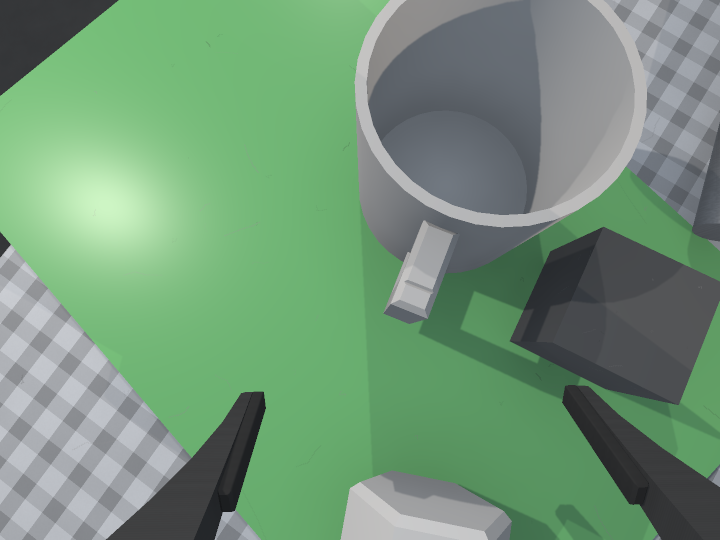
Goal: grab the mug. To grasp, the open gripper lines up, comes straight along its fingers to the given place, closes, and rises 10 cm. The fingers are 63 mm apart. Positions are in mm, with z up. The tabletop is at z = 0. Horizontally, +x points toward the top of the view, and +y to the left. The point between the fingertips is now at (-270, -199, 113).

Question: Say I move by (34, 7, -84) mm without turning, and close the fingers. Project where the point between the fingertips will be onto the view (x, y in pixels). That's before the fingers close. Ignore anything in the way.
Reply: (372, 283)

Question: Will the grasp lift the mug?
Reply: Yes.

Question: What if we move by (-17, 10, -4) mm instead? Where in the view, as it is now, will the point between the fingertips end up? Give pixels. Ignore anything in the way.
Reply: (364, 474)

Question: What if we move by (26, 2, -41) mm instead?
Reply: (392, 293)

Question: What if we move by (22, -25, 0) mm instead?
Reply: (523, 291)

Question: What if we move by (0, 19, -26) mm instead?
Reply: (331, 383)

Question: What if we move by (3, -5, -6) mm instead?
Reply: (432, 380)

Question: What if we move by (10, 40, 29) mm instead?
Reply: (168, 356)

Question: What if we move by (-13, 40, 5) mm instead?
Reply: (216, 465)

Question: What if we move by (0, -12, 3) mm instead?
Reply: (474, 397)
